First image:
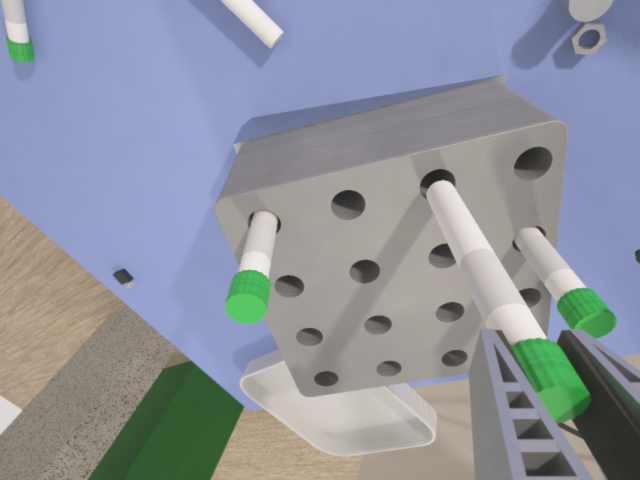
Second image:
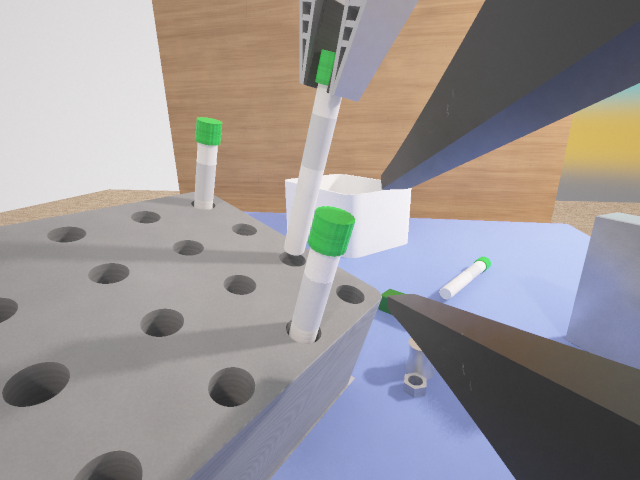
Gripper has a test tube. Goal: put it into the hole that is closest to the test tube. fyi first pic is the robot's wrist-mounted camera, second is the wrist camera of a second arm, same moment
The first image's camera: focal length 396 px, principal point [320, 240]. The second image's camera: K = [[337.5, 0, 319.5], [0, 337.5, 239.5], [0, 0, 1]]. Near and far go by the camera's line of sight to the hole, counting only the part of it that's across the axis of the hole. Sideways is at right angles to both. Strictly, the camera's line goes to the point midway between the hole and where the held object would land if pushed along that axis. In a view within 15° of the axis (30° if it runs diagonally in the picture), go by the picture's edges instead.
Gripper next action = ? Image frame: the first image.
It's lined up and straight, so guide it straight in.
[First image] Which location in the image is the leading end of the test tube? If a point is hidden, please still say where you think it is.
[439, 192]
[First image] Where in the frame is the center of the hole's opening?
[437, 185]
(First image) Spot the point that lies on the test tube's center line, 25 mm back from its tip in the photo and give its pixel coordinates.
[456, 223]
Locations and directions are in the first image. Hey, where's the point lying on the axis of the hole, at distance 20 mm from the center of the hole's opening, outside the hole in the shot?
[449, 208]
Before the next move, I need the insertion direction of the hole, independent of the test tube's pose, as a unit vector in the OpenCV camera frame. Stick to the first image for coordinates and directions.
[0.00, -0.57, 0.82]
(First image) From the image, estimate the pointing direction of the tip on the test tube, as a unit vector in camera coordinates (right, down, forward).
[0.00, -0.57, 0.82]
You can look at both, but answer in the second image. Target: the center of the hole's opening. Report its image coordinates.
[292, 258]
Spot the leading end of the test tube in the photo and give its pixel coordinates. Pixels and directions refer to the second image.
[293, 250]
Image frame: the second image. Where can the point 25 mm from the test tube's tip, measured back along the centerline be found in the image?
[302, 210]
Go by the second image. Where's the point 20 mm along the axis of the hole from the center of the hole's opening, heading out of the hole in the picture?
[299, 228]
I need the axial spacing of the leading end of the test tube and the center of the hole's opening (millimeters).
5.7
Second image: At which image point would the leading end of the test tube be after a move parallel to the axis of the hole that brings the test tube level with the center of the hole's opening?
[291, 258]
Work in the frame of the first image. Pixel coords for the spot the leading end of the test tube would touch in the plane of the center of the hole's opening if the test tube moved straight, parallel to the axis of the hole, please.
[436, 186]
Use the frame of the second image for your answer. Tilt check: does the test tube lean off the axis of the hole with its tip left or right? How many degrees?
0°
